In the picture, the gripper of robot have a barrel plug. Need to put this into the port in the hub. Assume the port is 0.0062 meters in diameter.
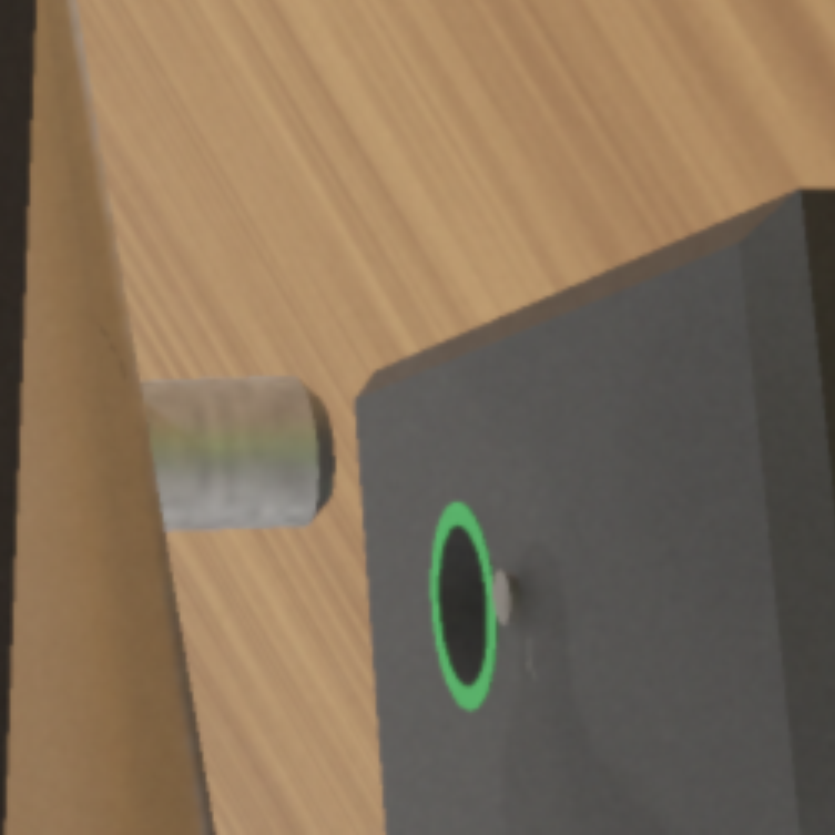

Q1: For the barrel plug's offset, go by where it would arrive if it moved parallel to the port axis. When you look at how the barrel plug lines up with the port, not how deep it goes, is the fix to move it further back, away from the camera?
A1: Yes
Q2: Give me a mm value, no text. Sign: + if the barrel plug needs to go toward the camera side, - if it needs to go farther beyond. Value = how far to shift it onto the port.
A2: -8.9
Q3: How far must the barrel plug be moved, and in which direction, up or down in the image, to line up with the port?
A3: 5.8 mm down
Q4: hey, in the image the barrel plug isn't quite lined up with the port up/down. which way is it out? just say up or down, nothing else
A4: up
